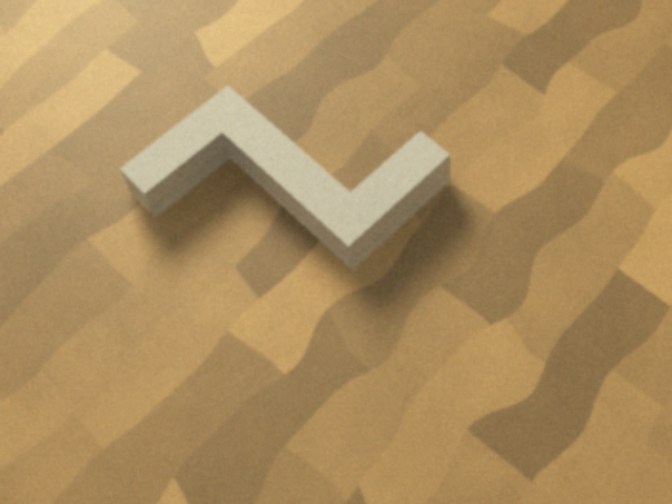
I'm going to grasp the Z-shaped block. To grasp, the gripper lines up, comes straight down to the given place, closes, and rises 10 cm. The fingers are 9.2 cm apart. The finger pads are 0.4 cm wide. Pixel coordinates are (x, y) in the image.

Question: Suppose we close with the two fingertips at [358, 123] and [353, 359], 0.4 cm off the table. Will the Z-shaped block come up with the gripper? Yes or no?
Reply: Yes
